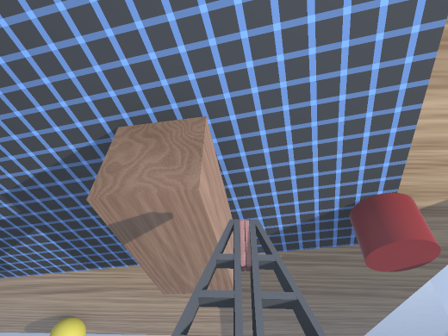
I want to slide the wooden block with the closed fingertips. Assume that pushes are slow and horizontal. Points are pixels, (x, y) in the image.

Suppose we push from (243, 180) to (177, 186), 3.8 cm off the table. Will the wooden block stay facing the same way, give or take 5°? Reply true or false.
false
